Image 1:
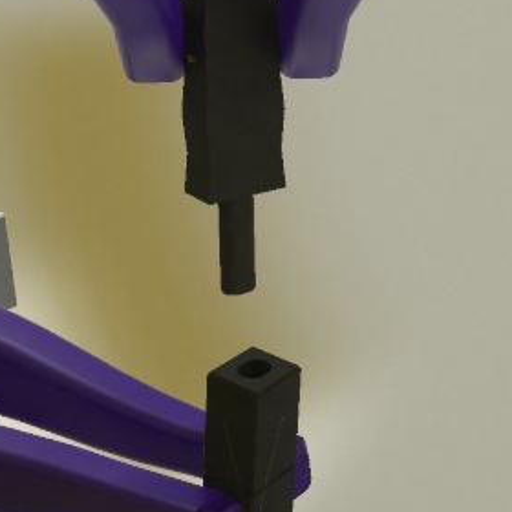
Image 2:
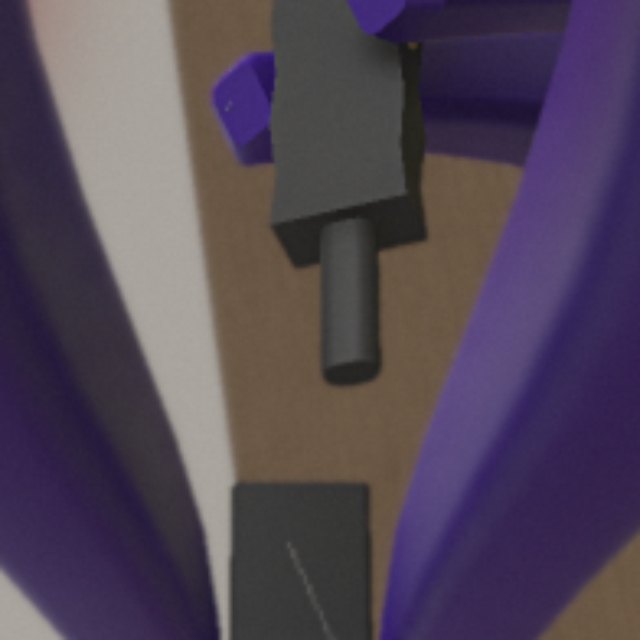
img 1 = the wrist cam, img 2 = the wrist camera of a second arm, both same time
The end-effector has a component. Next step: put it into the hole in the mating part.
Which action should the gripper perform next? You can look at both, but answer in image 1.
Swing the component's rear end 4° right and 3° toward the camera, pivoting on its tip. Twist it 20° counterclockwise, as seen from its rear end. Move the component 2.5 mm right and 2.7 mm away from the camera. Then push it straight in.

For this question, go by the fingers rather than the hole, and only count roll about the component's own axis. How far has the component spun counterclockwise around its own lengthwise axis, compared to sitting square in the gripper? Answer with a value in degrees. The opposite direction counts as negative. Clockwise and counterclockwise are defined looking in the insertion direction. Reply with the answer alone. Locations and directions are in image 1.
+32

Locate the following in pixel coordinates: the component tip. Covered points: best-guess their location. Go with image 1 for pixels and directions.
(238, 289)

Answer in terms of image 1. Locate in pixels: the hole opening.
(254, 368)

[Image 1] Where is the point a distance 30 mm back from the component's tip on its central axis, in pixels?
(231, 45)

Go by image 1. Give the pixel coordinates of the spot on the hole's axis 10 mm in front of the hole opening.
(258, 295)

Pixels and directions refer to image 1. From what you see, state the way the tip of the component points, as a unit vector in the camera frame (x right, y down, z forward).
[0.02, 0.98, 0.21]

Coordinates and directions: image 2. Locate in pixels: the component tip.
(351, 374)

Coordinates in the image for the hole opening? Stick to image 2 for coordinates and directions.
(300, 513)

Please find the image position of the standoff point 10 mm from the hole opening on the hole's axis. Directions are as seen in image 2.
(300, 399)

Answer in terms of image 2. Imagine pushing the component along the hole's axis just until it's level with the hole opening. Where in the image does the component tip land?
(353, 509)

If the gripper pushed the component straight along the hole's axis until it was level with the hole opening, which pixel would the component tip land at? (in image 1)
(234, 378)

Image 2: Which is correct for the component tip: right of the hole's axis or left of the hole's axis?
right

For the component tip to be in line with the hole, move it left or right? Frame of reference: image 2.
left

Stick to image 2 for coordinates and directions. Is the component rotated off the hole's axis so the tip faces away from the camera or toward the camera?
away

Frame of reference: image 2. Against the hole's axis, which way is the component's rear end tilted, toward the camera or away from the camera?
toward
